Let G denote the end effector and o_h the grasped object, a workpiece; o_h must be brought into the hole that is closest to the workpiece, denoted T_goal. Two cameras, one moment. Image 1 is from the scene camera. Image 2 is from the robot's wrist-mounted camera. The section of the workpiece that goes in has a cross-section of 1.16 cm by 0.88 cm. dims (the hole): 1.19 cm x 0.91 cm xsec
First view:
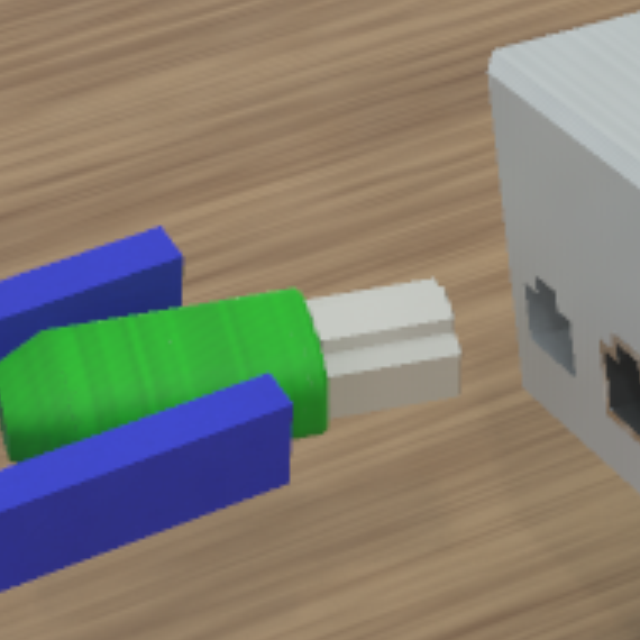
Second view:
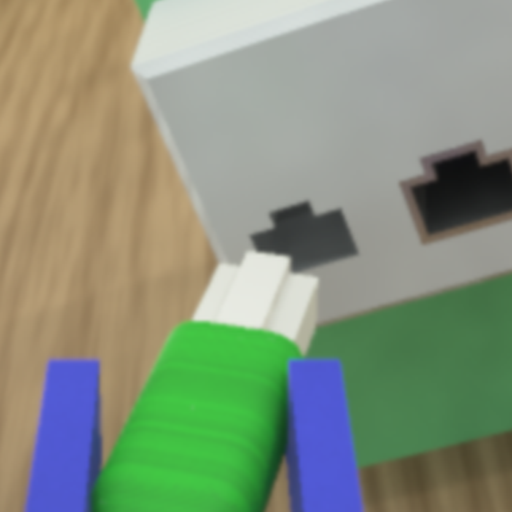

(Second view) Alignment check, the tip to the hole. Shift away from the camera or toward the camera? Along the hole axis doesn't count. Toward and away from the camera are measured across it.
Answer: toward

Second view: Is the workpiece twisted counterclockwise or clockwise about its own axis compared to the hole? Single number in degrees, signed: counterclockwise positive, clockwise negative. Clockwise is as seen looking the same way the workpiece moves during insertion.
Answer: -22

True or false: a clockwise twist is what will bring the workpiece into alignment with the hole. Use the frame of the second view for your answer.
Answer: False

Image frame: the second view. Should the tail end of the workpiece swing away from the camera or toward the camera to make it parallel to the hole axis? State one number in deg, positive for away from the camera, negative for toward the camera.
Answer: -2

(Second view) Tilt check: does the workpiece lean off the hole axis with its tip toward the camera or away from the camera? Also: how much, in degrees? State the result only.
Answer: 2° toward

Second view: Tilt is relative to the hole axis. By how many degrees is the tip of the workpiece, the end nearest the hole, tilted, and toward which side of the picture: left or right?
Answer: 9° to the right

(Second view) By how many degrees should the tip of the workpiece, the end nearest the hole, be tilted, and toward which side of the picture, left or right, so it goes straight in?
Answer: 9° to the left
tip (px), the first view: (448, 336)
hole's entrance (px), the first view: (550, 330)
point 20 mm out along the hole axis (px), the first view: (380, 379)
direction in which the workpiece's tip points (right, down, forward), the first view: [0.96, -0.18, 0.22]
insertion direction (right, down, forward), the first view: [0.90, -0.28, 0.34]
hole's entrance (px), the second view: (304, 244)
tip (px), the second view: (268, 293)
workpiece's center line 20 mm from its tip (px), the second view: (225, 394)
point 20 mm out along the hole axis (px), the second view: (297, 335)
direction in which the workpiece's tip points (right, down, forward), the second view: [0.27, -0.48, 0.84]
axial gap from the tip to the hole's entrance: 10 mm
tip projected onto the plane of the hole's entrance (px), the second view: (273, 248)
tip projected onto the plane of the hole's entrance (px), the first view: (534, 312)

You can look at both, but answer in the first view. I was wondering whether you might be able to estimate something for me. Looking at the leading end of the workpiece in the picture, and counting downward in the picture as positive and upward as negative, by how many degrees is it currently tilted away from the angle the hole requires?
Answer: +6°

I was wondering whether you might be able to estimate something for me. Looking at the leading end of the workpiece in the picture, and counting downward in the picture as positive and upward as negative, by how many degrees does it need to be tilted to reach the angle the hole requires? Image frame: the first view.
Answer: -6°
